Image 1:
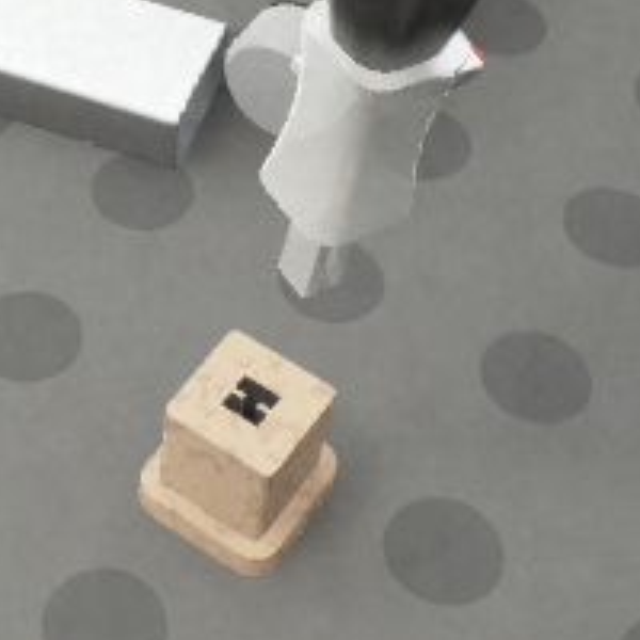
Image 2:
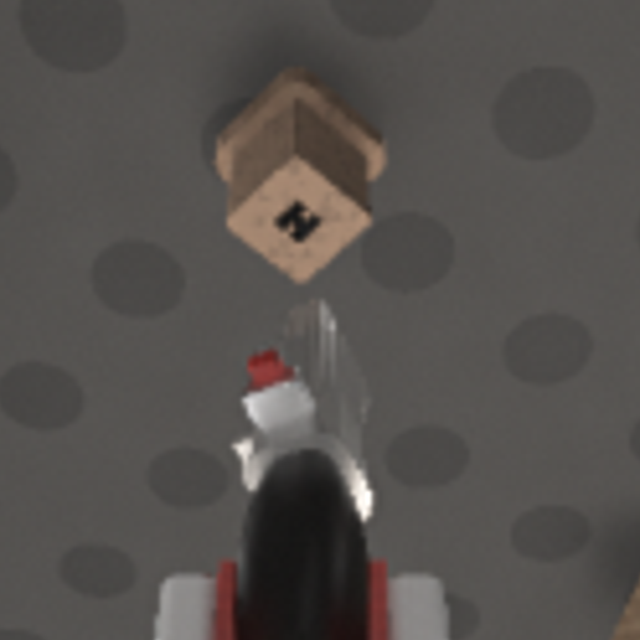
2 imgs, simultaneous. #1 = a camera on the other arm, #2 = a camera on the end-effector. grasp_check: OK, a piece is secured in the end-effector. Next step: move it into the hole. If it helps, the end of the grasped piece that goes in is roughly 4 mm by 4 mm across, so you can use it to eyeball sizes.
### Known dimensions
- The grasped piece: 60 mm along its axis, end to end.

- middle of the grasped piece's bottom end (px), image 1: (306, 280)
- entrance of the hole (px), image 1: (251, 400)
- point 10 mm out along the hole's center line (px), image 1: (260, 344)
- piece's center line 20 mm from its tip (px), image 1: (356, 129)
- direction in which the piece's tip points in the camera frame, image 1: [-0.12, 0.64, 0.76]
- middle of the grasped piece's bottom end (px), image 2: (312, 315)
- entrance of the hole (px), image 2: (298, 221)
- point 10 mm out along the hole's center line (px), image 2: (297, 270)
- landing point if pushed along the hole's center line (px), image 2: (314, 202)
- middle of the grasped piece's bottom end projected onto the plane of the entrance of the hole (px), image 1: (280, 414)
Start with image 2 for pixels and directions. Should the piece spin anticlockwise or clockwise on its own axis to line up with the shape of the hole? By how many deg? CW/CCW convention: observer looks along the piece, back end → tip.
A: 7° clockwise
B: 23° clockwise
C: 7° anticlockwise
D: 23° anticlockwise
D
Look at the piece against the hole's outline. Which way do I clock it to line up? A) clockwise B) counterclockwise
B
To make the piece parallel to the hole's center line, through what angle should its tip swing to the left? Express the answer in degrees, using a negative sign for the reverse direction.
1
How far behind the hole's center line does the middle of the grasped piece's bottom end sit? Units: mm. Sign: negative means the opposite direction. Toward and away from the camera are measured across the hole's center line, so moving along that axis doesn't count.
-3
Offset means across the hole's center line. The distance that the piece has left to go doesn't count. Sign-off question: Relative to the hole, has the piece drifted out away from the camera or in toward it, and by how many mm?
In toward the camera, 3 mm
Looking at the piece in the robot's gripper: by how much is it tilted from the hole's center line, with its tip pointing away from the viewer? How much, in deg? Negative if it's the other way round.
5
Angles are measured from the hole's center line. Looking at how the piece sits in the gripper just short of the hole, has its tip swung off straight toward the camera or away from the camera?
Its tip has swung 5° away from the camera.
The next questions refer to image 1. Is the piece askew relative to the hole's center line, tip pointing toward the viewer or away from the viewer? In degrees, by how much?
toward, 2°
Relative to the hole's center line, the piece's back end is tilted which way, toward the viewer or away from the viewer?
away
